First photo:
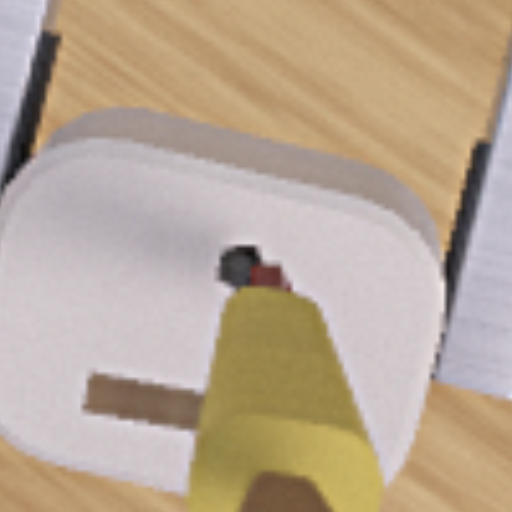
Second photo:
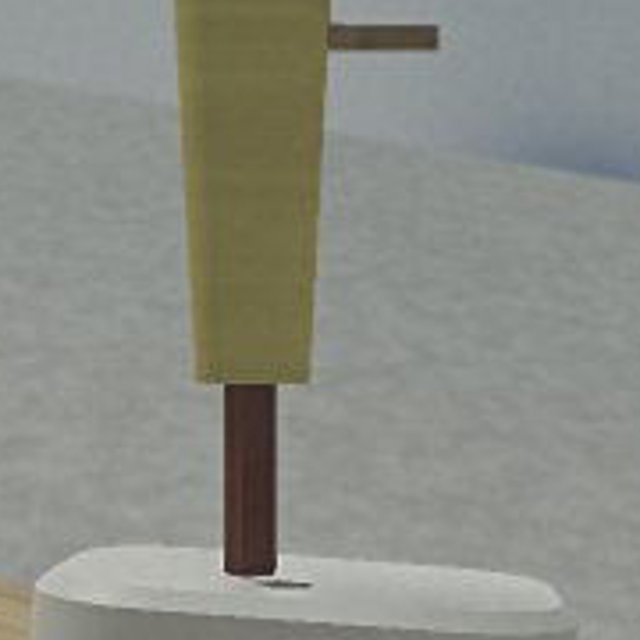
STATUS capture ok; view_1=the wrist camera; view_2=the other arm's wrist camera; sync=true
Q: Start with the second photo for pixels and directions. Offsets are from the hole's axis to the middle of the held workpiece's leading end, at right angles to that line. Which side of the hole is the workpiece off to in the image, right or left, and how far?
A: Left, 2.1 mm
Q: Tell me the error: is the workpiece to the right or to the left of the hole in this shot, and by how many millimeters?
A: To the left, 2.1 millimeters
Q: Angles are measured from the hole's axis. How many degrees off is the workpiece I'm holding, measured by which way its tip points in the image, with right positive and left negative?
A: 4°
